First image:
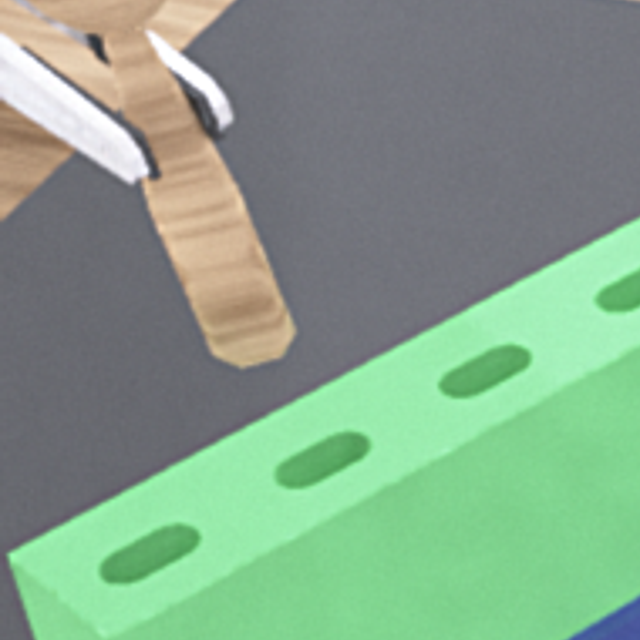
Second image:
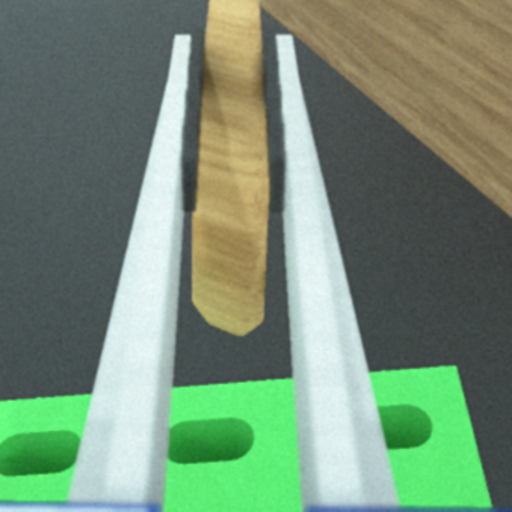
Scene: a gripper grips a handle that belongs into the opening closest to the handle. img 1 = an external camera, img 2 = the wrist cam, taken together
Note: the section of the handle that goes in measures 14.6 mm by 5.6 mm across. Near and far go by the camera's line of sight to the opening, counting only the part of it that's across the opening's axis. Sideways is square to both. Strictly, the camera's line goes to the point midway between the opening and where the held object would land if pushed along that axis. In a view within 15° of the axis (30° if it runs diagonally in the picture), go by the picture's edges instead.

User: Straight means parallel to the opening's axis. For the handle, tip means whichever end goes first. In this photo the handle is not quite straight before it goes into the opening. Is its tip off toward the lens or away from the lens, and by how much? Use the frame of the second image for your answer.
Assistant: Toward the lens, 3°
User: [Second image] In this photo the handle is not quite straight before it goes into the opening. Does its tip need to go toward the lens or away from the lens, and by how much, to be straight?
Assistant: Away from the lens, 3°
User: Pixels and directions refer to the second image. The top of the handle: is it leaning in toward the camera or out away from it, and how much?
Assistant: Out away from the camera, 3 degrees
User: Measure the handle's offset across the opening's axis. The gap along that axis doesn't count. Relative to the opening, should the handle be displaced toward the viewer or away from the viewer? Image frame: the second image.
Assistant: Toward the viewer
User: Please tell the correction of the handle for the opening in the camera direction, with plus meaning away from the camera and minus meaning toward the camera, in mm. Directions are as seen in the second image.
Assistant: -1.5 mm
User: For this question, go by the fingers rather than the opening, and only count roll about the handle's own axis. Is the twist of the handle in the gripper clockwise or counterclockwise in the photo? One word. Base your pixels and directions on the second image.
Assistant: clockwise
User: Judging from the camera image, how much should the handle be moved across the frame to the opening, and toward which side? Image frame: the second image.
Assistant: 8.5 mm toward the left
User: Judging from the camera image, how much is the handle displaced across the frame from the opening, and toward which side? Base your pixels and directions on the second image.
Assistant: 8.5 mm toward the right
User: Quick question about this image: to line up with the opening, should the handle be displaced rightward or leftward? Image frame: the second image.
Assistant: It should be displaced leftward.
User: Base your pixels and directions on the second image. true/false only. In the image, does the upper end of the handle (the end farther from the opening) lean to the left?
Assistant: false
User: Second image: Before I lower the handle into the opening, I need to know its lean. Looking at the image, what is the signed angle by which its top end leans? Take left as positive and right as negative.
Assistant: -9°
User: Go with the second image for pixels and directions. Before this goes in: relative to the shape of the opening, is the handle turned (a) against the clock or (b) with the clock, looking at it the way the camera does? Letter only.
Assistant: b
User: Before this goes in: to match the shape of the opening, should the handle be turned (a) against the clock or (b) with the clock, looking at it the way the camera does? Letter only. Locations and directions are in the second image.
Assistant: a
